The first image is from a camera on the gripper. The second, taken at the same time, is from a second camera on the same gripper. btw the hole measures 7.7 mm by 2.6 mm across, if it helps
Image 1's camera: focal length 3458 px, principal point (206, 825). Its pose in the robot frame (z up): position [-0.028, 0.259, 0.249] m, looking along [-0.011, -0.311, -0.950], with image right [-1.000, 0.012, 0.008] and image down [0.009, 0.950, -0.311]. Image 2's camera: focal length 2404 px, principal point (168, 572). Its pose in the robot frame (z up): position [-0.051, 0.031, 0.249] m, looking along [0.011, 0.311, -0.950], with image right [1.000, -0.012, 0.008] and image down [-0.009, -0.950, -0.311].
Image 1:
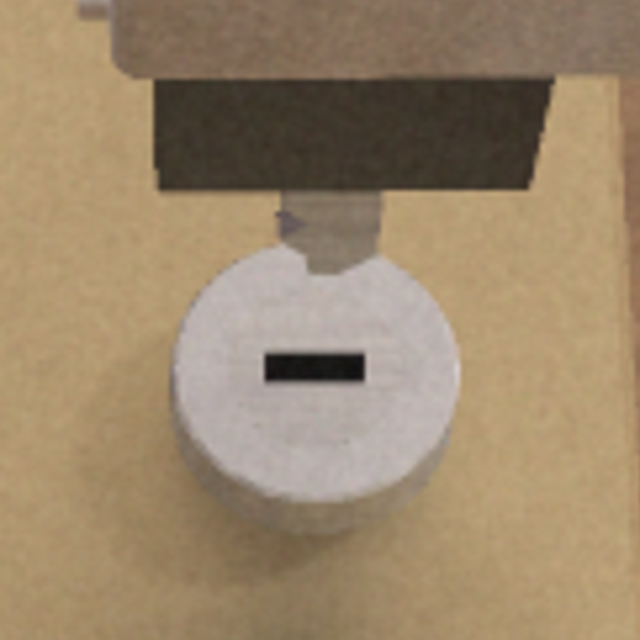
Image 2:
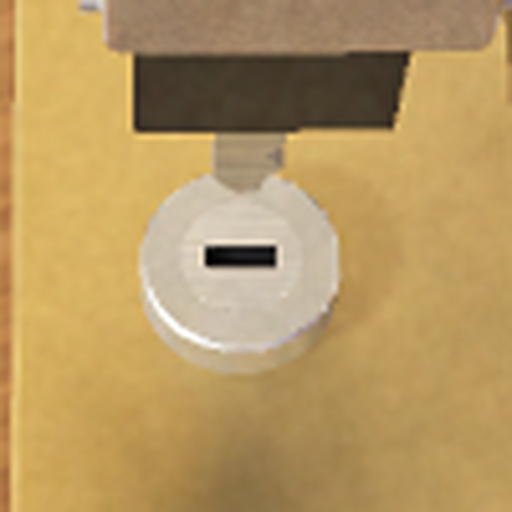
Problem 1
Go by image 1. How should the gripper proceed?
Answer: It's lined up and straight, so guide it straight in.
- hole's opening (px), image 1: (315, 367)
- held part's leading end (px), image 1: (324, 261)
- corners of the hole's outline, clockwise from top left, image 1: (264, 352), (365, 351), (366, 383), (264, 383)
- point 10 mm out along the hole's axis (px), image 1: (320, 308)
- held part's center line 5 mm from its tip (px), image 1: (326, 228)
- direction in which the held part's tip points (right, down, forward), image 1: [-0.01, 0.31, 0.95]
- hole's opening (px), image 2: (241, 257)
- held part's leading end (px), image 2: (247, 183)
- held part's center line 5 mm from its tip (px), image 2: (249, 160)
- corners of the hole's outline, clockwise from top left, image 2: (205, 247), (275, 246), (276, 268), (206, 268)
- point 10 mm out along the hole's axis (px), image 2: (244, 216)
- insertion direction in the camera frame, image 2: [-0.01, 0.31, 0.95]
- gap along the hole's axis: 17 mm
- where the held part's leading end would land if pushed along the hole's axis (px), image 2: (241, 257)
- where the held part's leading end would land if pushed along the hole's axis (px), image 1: (314, 367)
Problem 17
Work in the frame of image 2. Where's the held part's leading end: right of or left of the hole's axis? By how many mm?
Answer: 0 mm
